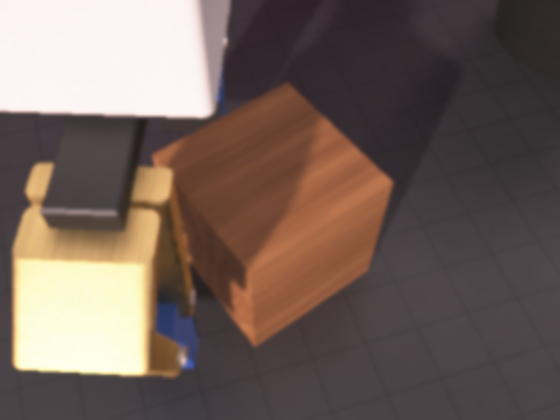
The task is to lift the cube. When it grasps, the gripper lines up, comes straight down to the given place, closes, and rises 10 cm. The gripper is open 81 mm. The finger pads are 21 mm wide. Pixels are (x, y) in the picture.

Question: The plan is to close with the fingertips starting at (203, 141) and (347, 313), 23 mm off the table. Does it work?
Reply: Yes
